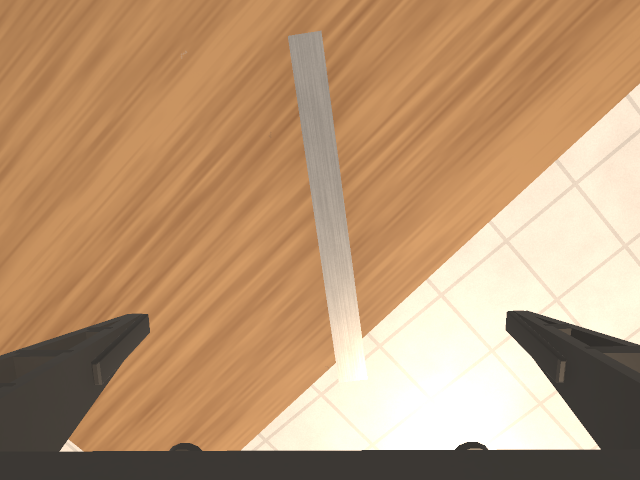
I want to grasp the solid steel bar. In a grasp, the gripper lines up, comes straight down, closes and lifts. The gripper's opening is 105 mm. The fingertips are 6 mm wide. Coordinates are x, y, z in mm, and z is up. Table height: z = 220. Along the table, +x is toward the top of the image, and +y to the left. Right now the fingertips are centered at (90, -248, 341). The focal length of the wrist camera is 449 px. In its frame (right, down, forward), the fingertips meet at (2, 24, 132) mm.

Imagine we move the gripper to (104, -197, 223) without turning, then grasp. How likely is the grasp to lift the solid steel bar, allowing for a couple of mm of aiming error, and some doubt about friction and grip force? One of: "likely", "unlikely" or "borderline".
unlikely
